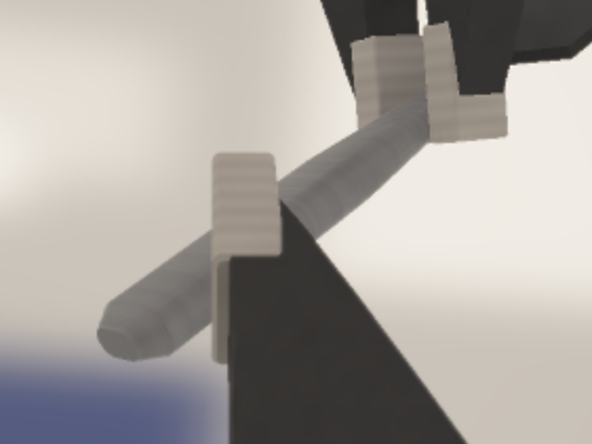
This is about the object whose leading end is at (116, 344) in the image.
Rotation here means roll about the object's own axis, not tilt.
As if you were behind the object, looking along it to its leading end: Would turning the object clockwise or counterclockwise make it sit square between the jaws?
clockwise

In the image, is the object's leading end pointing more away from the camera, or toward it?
toward
